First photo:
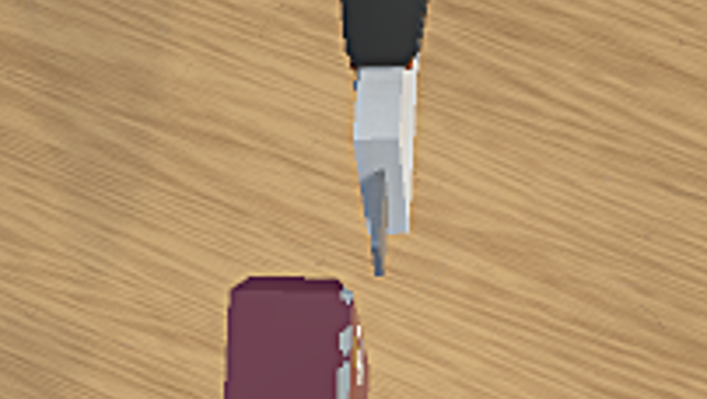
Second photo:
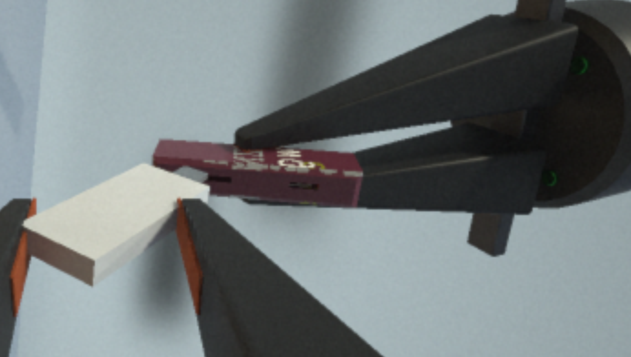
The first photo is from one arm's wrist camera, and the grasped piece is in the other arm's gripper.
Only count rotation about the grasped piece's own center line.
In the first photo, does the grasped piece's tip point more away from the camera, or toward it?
Toward
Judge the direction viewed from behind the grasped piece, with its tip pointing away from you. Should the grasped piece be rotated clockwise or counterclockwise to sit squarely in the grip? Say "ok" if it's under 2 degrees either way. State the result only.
Counterclockwise
